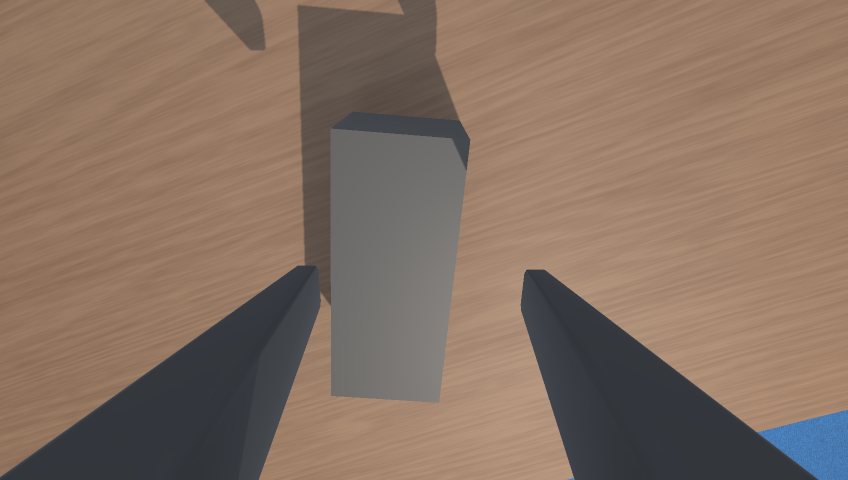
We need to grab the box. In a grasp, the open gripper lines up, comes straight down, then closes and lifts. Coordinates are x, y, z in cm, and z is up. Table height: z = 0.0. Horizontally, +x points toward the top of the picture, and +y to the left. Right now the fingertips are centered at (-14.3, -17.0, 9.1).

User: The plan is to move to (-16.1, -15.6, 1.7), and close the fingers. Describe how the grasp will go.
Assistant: It's held firmly, and lifts cleanly.

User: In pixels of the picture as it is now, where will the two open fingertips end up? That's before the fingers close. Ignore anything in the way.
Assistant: (328, 245) and (459, 247)

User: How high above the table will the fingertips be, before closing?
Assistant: 1.7 cm

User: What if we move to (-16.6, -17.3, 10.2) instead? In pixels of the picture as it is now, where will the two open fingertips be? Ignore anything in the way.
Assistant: (326, 367) and (531, 370)

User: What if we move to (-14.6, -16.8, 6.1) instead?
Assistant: (332, 253) and (499, 256)
